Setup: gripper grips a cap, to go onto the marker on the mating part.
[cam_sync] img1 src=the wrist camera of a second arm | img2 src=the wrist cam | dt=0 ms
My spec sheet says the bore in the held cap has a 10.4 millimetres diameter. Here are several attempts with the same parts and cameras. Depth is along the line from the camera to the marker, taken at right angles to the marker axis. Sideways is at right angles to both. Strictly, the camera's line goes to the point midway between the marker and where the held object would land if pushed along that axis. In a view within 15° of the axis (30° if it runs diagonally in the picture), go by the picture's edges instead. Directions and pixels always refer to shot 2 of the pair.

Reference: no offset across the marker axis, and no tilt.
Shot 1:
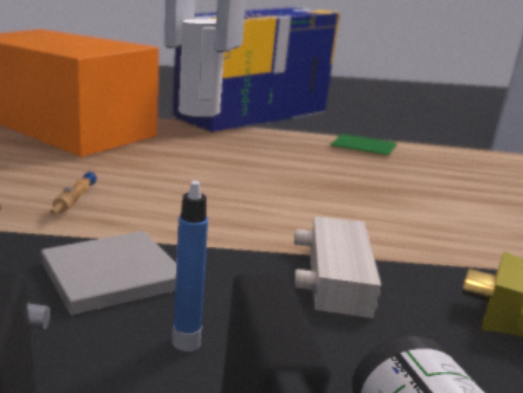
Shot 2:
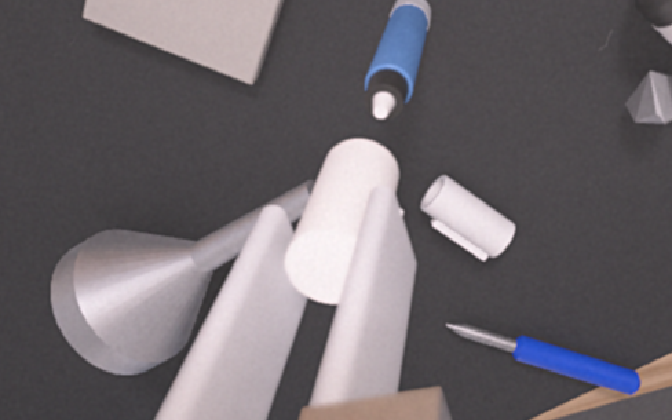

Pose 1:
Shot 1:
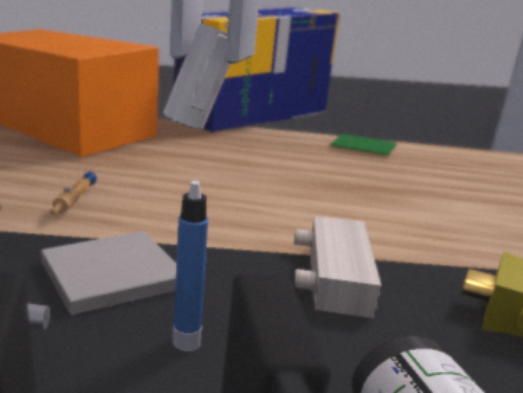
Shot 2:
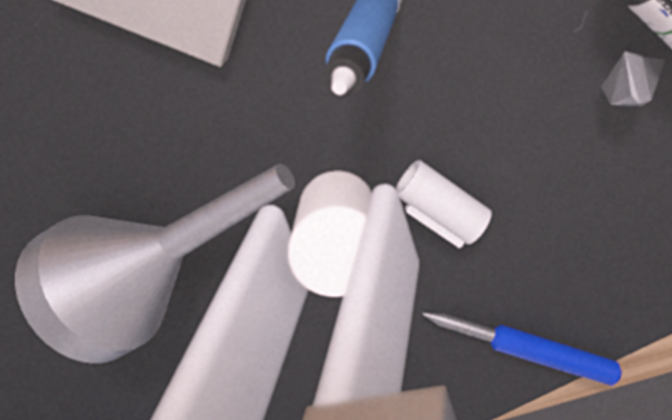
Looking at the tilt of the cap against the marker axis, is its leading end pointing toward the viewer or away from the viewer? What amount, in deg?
Away, 21.5 degrees
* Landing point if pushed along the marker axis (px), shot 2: x=359, y=143

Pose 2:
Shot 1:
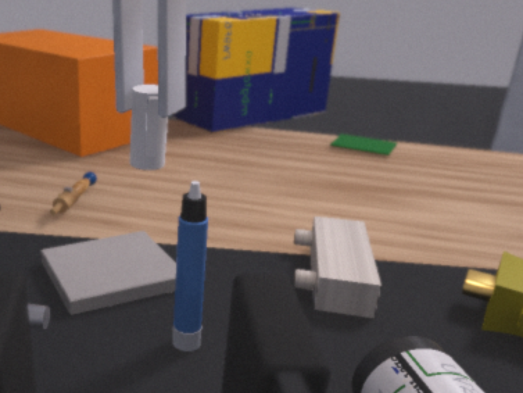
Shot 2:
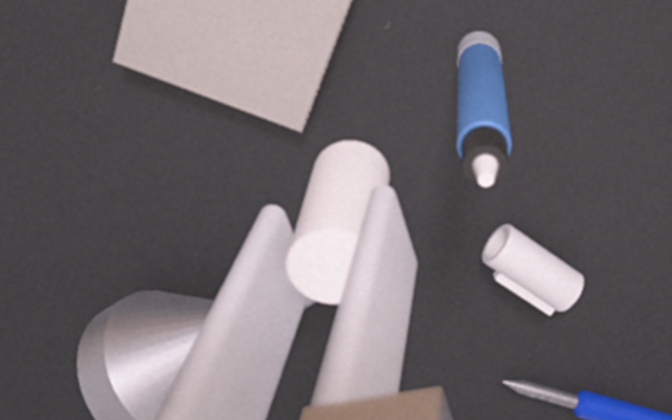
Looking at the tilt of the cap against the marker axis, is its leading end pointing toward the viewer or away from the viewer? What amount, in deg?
Away, 0.8 degrees
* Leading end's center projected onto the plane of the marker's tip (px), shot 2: x=352, y=172

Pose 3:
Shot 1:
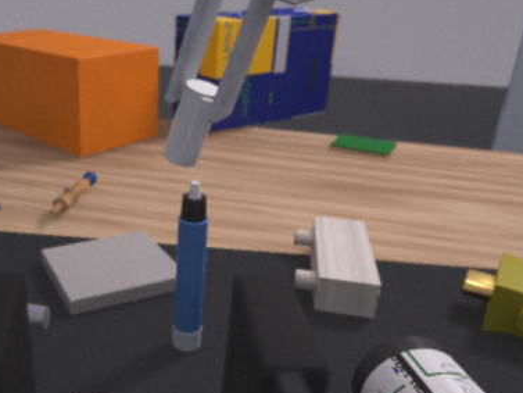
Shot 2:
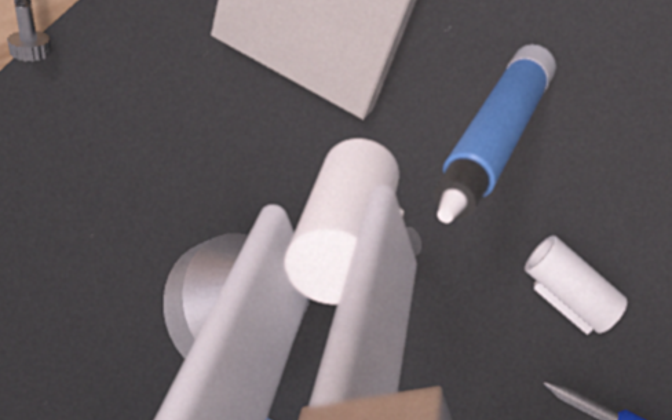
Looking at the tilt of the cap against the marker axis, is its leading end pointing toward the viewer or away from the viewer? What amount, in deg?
Away, 12.1 degrees
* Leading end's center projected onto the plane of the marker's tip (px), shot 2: x=369, y=162
